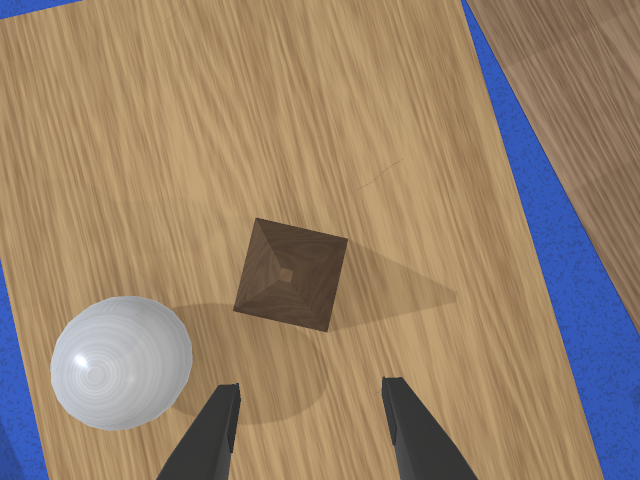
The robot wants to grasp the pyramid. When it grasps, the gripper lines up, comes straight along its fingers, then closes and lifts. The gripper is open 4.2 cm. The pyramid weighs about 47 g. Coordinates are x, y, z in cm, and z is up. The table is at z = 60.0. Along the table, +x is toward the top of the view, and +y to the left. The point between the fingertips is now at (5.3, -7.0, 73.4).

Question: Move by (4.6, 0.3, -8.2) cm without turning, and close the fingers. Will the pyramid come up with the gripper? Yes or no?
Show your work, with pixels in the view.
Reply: Open fingertips: (260, 250) and (346, 247)
Their height above the table: 5.2 cm
Way in: clear.
The fingers overlap it by 1.6 cm from their tips.
They meet a corner or a slope.
That's too steep for friction to hold.
Answer: No

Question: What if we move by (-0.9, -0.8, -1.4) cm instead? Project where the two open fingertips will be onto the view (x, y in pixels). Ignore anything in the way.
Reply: (272, 407) and (400, 401)

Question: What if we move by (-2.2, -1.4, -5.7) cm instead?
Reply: (293, 407) and (392, 403)
